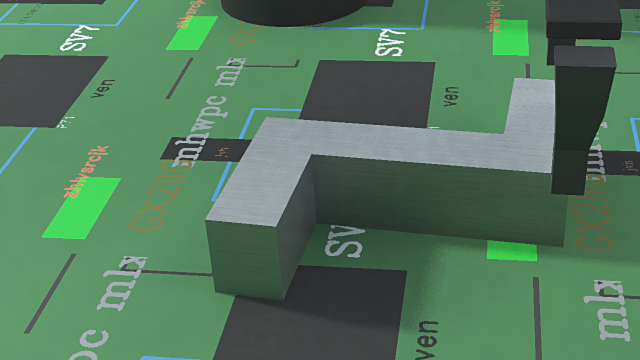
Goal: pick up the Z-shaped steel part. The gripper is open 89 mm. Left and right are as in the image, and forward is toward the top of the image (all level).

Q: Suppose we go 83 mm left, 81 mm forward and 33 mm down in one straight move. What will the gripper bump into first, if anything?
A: The Z-shaped steel part
